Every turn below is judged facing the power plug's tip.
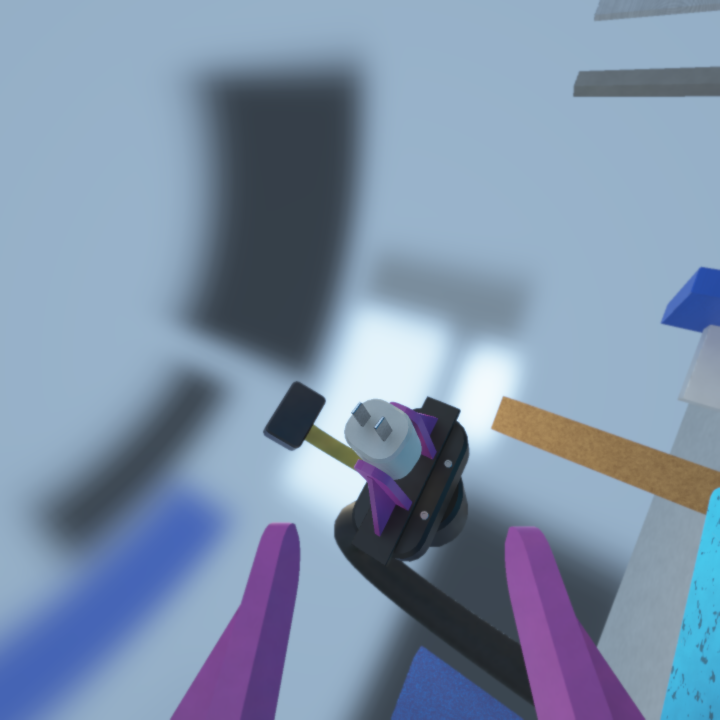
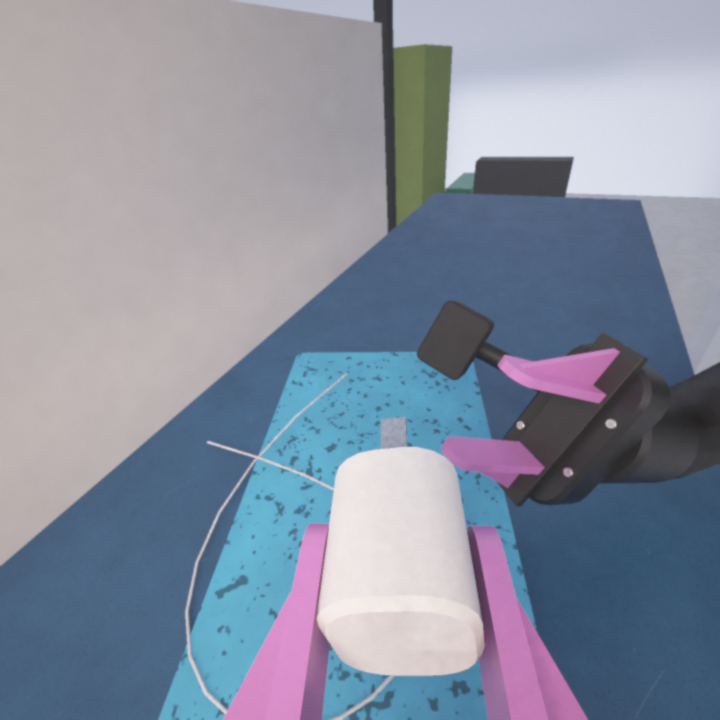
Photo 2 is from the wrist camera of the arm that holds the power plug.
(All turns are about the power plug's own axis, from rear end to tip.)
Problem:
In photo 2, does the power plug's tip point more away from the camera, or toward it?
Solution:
away

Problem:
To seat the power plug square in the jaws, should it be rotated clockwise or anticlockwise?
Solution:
anticlockwise
